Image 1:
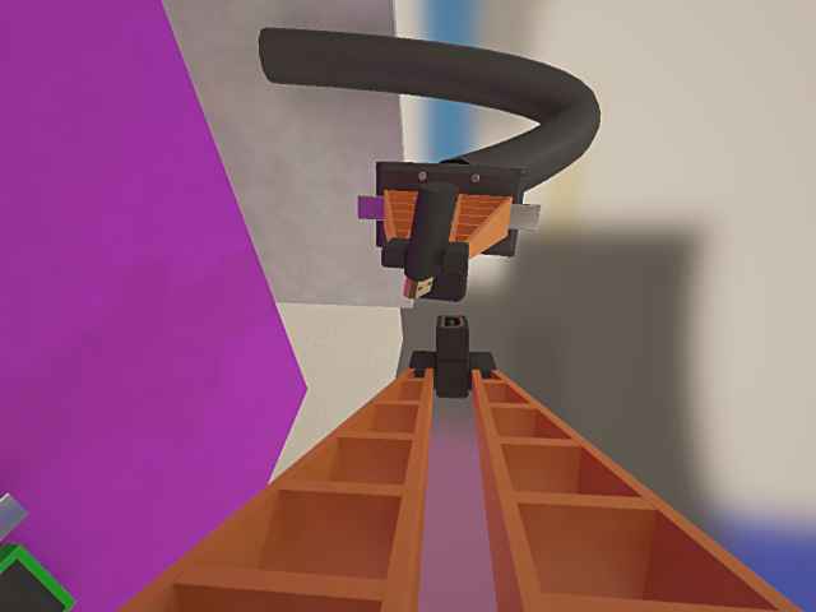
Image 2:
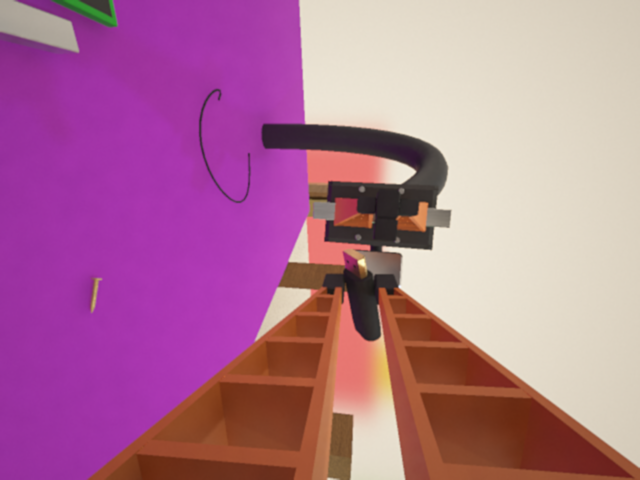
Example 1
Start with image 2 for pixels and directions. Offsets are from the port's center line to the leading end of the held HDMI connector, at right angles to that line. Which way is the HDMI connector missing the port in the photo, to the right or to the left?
It's missing it to the left.

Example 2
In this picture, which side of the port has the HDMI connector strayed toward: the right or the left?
It has strayed toward the left.

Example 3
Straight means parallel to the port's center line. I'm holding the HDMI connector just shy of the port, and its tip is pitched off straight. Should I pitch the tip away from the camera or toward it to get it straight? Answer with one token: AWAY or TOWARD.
AWAY

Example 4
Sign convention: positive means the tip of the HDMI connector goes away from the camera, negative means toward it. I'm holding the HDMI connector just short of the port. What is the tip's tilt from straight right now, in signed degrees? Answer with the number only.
-22

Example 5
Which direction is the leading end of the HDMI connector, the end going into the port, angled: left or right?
left

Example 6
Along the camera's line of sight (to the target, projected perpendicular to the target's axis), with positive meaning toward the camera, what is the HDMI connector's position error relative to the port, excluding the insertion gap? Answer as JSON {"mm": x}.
{"mm": 22}

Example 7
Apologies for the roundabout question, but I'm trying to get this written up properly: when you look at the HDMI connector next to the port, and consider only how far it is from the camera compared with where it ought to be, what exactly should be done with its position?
Move it farther from the camera
